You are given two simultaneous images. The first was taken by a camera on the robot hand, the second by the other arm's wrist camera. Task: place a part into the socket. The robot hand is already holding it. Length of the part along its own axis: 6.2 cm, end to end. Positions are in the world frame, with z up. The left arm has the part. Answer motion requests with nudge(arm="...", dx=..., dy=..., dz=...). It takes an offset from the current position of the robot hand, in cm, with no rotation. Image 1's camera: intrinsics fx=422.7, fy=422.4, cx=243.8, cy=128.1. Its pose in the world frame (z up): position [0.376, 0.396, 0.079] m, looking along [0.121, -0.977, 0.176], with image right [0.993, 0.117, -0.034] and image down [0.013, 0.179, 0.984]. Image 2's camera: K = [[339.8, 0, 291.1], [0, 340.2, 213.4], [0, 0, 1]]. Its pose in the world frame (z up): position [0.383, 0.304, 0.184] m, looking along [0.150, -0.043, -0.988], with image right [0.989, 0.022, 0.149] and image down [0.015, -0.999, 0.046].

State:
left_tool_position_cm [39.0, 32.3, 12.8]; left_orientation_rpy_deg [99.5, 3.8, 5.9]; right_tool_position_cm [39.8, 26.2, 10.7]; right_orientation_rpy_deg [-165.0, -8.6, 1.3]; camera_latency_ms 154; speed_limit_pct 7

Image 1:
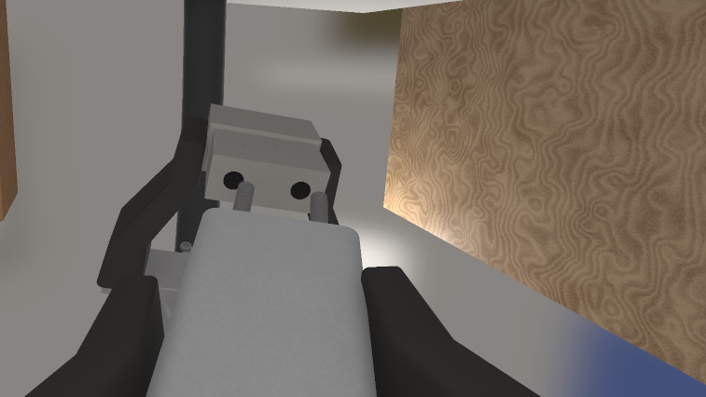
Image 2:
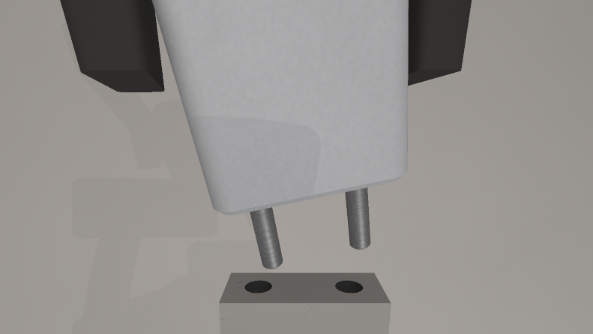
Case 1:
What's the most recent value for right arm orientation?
[-165.0, -8.6, 1.3]
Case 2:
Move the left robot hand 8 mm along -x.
nudge(arm="left", dx=-0.8, dy=0.0, dz=0.0)
